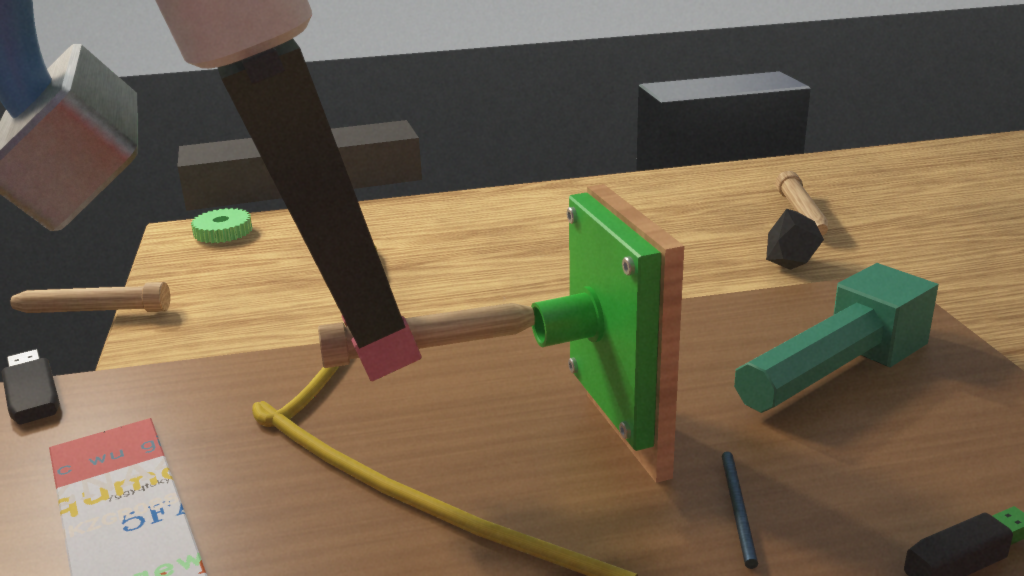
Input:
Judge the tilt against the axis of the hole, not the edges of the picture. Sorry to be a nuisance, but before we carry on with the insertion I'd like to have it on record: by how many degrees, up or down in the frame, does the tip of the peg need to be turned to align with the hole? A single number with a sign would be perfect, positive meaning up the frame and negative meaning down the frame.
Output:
+2.9°
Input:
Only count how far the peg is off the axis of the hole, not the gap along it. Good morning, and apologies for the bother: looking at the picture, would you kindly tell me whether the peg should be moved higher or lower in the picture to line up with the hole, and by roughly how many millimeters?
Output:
Lower, by 3.5 mm
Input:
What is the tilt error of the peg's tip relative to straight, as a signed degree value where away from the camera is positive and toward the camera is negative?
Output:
-4.8°
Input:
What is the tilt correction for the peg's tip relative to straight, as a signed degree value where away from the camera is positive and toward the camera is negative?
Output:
+4.8°
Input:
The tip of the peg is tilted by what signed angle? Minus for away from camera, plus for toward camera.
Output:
+4.8°
